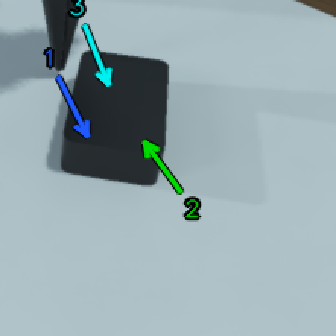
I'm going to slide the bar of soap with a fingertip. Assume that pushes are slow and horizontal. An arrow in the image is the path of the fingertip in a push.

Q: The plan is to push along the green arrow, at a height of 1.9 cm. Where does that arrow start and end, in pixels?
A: From [180, 191] to [145, 142]

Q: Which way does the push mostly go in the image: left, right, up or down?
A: up

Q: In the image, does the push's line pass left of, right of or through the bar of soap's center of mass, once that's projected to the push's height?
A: Through it

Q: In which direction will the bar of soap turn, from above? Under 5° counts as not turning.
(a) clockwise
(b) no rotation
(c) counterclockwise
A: b
